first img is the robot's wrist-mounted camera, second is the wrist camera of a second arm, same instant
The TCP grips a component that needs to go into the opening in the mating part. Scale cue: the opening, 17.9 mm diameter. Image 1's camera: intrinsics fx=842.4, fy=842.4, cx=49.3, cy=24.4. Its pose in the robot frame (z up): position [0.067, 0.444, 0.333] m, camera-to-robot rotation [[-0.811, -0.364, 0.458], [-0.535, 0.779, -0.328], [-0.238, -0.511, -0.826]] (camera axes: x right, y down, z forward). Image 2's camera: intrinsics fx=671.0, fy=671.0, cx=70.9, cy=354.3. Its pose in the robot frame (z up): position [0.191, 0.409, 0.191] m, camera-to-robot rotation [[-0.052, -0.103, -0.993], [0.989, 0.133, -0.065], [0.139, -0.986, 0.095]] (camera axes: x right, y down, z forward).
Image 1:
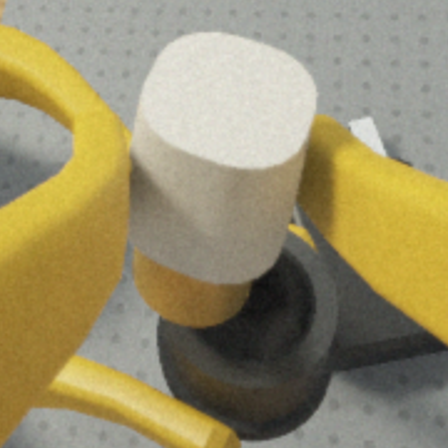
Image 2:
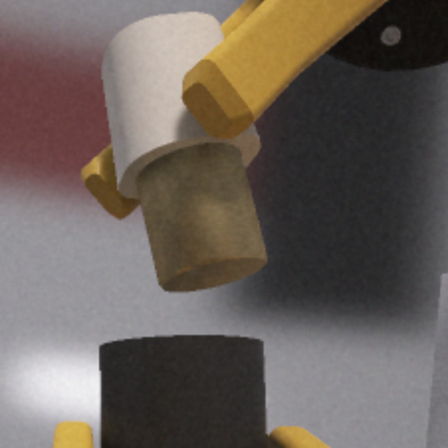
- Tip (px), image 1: (190, 273)
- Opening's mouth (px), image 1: (246, 296)
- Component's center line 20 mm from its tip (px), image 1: (208, 188)
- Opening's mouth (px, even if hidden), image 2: (179, 345)
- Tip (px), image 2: (213, 276)
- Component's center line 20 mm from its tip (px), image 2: (183, 152)
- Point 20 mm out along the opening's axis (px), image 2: (176, 221)
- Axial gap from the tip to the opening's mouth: 9.6 mm
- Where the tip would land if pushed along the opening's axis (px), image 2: (215, 340)
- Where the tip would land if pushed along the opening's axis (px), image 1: (192, 299)
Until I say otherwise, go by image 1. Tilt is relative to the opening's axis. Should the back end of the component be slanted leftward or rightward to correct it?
It should be slanted leftward.
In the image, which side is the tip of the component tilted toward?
Left
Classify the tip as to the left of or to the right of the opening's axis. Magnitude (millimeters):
7.8 mm left
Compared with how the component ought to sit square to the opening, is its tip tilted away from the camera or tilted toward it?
Toward it
